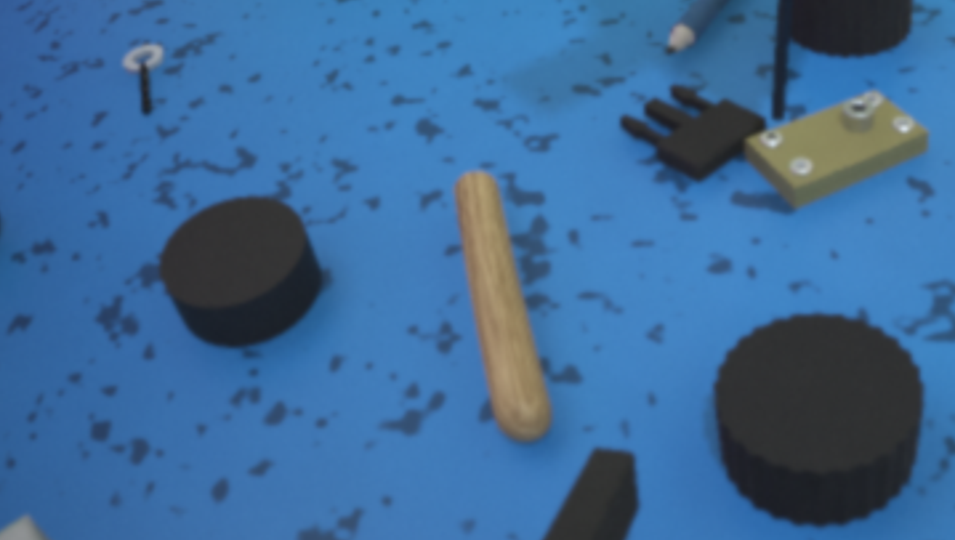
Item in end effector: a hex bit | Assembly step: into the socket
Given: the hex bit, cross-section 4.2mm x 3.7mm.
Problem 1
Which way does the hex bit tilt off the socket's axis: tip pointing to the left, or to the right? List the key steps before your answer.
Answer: Tip at (777, 117)
30 mm back along its center line: (783, 20)
If it were straight, that would be at (776, 22)
The difference has a component of 6.8 px to the right
At about 3.9 px/mm, that's 6.8 / 3.9 = 1.7 mm
Its back end leans asin(1.7 / 30) = 3° that way, so its tip points to the left
=> left
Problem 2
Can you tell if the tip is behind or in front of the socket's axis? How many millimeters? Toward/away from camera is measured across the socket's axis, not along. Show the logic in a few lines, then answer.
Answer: Tip at (777, 117), socket at (858, 106)
Gap along the axis ≈ 5.8 mm
Pushed straight in, it lands at (777, 135)
Its miss has a component of 29.9 px toward the viewer
Scale that way ≈ 2.09 px/mm
Offset = 29.9 / 2.09 = 14.3 mm
=> 14.3 mm in front
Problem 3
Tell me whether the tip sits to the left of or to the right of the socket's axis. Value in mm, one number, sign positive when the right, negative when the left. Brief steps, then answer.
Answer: Tip at (777, 117), socket at (858, 106)
Gap along the axis ≈ 5.8 mm
Pushed straight in, it lands at (777, 135)
Its miss has a component of 80.1 px to the left
Scale that way ≈ 3.56 px/mm
Offset = 80.1 / 3.56 = 22.5 mm
=> -22.5
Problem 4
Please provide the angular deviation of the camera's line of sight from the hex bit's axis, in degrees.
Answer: 56
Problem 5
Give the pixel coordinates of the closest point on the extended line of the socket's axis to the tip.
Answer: (859, 89)
